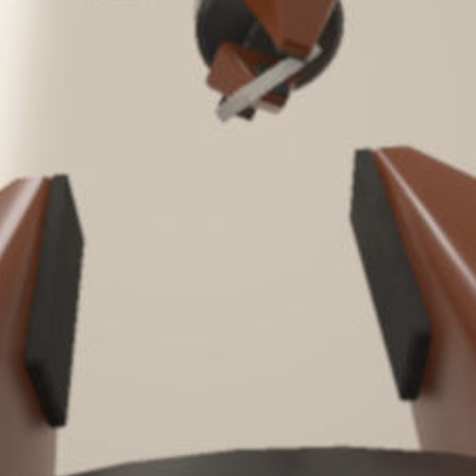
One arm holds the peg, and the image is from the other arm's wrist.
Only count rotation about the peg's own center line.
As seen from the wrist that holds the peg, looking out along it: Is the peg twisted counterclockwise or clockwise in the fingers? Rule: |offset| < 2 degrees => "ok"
Counterclockwise
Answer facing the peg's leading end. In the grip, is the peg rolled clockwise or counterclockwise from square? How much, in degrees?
Clockwise, 25 degrees
